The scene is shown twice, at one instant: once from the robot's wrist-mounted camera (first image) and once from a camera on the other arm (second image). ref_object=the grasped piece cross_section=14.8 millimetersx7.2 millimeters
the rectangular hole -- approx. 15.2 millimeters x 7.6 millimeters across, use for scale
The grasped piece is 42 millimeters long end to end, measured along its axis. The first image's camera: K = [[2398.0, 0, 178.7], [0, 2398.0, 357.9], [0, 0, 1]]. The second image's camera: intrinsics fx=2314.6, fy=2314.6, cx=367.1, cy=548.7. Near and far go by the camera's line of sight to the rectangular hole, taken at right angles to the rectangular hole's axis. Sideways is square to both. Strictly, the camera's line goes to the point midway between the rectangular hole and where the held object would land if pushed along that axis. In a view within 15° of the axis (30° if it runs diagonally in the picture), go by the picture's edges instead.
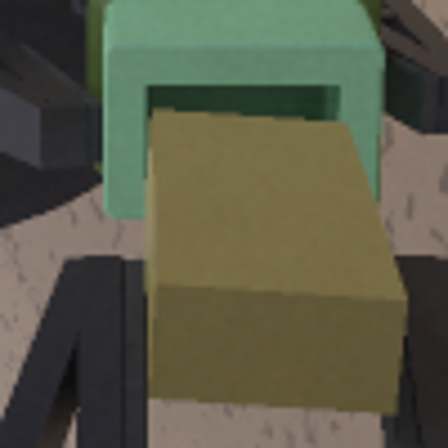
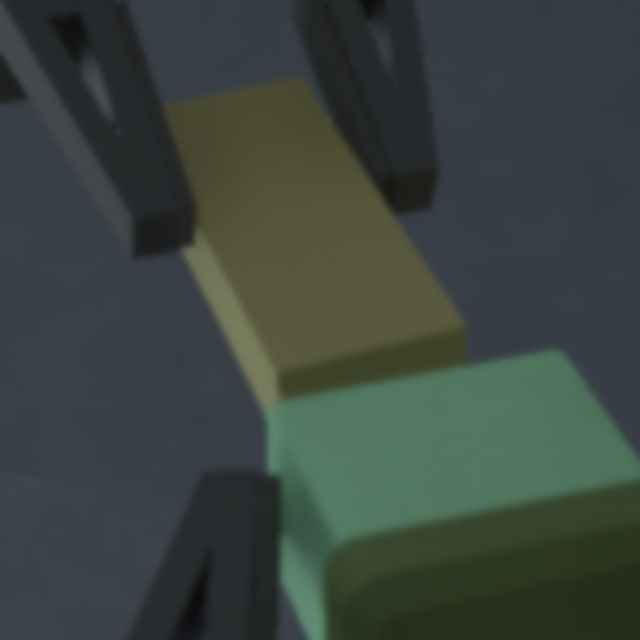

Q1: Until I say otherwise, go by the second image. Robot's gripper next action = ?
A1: Twist the grasped piece 4° counterclockwise, as seen from its rear end. Then push it straight in.
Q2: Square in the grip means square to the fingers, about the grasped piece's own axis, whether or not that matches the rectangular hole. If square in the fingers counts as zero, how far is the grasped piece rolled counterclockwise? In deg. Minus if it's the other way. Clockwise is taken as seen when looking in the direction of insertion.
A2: -4
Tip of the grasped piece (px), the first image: (246, 162)
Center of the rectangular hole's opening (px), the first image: (242, 132)
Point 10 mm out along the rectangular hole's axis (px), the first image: (248, 166)
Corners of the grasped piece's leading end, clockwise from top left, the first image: (151, 109), (348, 122), (339, 214), (145, 201)
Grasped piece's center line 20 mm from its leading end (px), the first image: (258, 239)
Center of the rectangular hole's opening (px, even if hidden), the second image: (415, 456)
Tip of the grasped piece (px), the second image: (375, 388)
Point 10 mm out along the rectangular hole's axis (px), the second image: (372, 381)
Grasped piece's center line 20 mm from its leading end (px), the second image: (297, 255)
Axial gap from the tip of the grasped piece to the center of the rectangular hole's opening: 9.0 mm
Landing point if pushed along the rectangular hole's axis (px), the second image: (414, 456)
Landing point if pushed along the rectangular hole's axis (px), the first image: (241, 132)
